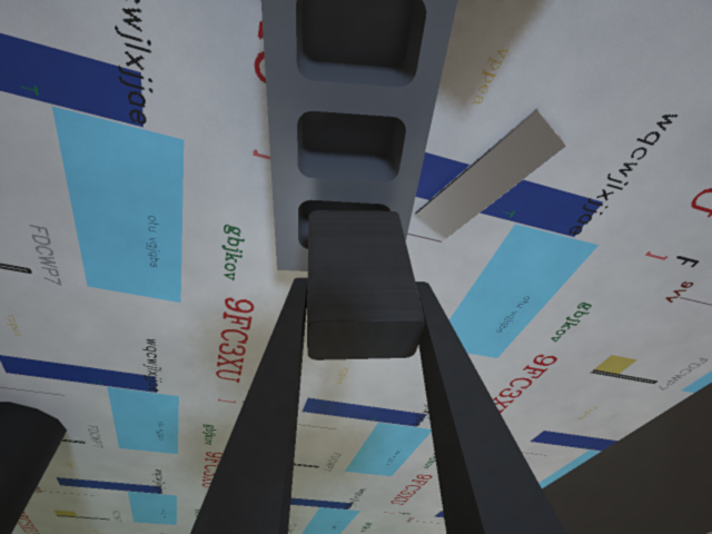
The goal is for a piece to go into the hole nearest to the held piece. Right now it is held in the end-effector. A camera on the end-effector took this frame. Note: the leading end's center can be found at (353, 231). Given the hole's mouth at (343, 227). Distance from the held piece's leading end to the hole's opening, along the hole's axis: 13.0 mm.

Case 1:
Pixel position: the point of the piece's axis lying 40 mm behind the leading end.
(362, 317)

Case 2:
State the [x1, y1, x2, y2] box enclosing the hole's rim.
[297, 199, 393, 253]

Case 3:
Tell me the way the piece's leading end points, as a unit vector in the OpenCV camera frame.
[-0.06, -0.71, 0.70]

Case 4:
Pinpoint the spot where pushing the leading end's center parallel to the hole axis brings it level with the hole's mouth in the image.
(352, 212)

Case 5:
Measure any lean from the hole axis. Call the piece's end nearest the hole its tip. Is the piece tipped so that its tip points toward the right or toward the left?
Its tip points toward the left.

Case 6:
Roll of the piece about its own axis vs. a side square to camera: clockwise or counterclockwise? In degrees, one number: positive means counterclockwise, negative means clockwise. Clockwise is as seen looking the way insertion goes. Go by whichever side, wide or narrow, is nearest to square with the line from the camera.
-9

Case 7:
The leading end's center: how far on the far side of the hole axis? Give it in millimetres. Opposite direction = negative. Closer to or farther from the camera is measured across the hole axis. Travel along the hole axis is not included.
-7.4

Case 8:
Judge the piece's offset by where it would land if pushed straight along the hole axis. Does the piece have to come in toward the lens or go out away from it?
out

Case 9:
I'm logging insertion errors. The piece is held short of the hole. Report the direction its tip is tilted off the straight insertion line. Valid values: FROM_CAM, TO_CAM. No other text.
TO_CAM

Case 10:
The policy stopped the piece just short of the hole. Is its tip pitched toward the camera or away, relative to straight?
Its tip is pitched toward the camera.
